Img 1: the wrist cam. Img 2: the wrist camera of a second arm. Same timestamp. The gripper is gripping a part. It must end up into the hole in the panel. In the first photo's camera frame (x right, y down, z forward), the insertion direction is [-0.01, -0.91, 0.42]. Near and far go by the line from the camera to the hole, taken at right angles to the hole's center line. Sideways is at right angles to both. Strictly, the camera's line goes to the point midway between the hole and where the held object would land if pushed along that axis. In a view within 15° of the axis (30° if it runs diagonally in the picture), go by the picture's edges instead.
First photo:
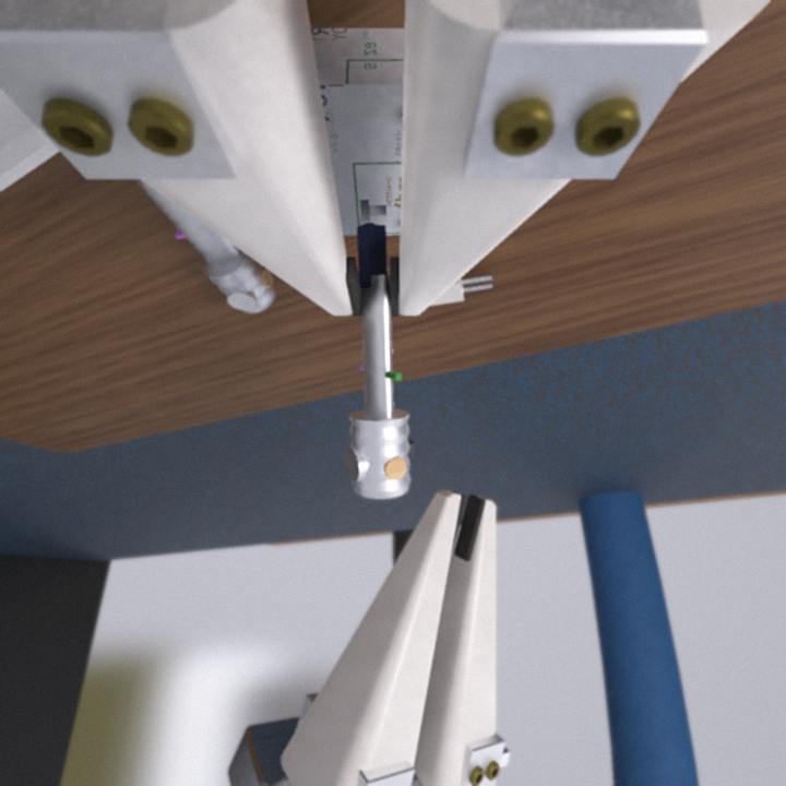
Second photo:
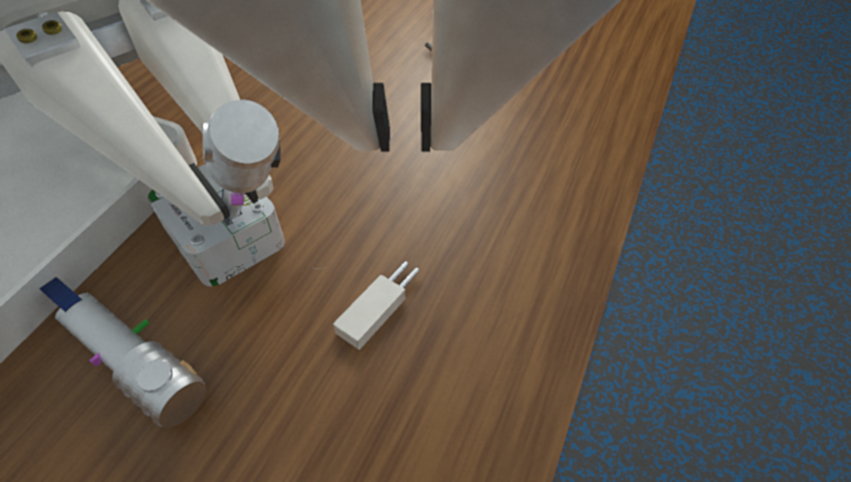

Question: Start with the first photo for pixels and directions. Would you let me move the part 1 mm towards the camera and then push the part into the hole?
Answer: Not yet. Swing the part's rear end 2 deg left and 34 deg towards the camera, pivoting on its leading end. Roll it 29 deg counterclockwise, as seen from its rear end. Then make that move, and push it straight in.
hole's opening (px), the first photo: (372, 210)
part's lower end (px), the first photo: (372, 225)
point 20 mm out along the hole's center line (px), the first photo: (372, 270)
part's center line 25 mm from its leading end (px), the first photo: (376, 320)
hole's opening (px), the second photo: (231, 215)
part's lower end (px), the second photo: (230, 210)
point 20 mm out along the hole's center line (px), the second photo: (215, 176)
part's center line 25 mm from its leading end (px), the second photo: (234, 190)
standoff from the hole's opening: 4 mm
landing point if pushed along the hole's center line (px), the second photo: (233, 217)
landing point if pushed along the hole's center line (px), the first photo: (373, 214)
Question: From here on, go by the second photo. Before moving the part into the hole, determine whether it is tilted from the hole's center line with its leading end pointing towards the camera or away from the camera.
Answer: away
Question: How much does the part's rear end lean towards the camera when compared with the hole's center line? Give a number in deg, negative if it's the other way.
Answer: 34
